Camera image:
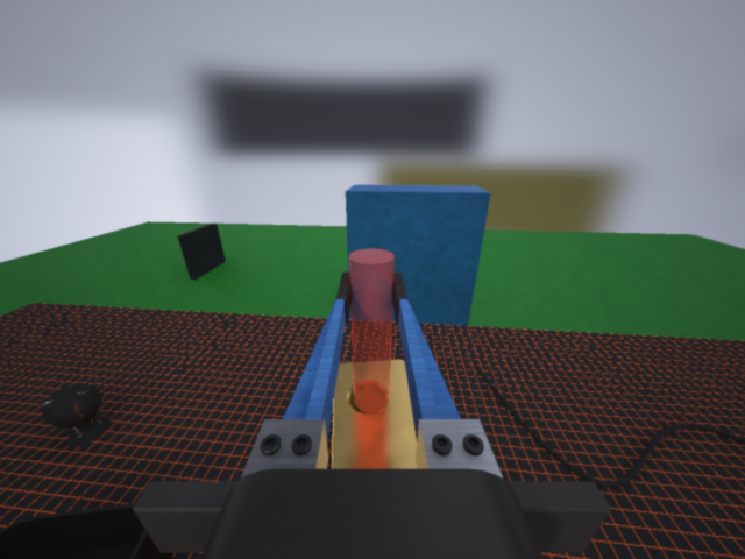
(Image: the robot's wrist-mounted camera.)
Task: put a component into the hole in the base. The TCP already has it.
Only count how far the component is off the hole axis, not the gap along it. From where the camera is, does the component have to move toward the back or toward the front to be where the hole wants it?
back
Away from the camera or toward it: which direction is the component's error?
Toward the camera.
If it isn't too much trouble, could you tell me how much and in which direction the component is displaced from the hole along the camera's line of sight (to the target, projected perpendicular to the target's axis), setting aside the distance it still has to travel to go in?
3.8 mm toward the camera
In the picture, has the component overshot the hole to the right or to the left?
It has overshot to the right.
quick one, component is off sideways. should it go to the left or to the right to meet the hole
to the left
